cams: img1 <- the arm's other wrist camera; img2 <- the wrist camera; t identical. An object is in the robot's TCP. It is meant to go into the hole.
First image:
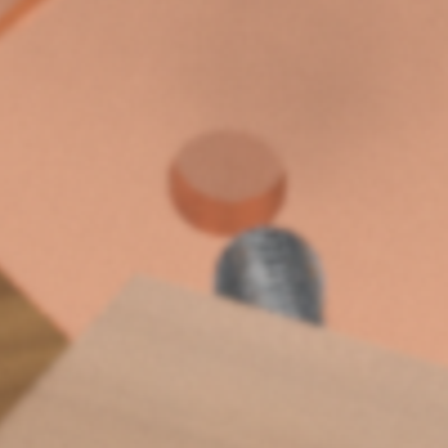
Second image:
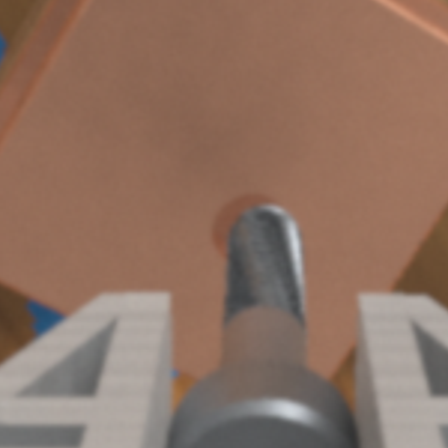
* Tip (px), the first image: [268, 274]
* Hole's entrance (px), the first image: [227, 184]
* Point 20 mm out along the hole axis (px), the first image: [205, 358]
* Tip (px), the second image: [265, 238]
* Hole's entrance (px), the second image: [251, 231]
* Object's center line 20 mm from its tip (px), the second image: [264, 347]
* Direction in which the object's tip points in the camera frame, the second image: [-0.03, -0.32, 0.95]
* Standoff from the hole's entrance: 8.9 mm
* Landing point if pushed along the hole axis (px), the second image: [254, 200]
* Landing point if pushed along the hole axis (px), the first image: [274, 202]

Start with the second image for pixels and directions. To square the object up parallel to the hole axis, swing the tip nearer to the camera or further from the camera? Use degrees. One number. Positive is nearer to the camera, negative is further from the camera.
2

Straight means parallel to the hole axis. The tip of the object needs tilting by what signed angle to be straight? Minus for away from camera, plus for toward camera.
+2°

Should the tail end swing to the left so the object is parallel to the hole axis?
No

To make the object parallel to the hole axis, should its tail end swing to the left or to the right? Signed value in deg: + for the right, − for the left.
6

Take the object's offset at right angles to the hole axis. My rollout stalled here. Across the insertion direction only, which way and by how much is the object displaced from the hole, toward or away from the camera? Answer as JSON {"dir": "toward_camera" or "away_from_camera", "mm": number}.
{"dir": "toward_camera", "mm": 2.7}

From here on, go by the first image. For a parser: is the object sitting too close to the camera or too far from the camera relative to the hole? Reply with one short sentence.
It is too far from the camera.

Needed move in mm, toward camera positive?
0.8 mm
